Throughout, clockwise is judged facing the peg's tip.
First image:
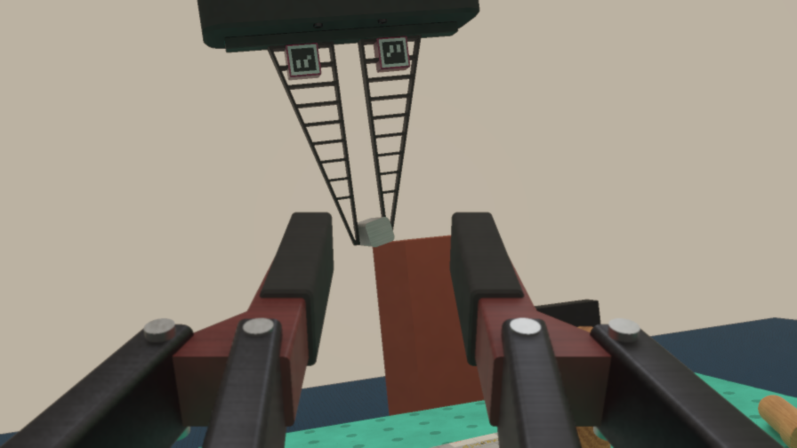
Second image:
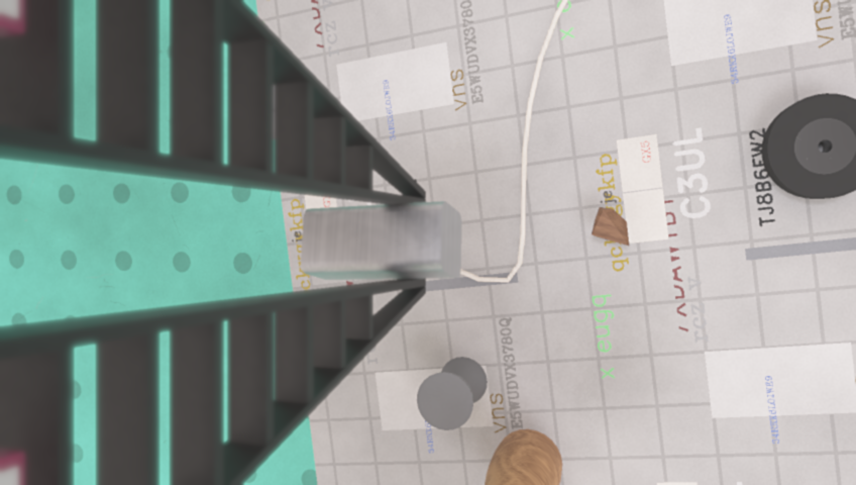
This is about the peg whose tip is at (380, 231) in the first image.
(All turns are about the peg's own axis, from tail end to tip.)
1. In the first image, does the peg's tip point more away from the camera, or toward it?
toward
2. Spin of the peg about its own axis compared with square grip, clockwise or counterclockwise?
counterclockwise
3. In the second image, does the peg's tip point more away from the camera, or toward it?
away
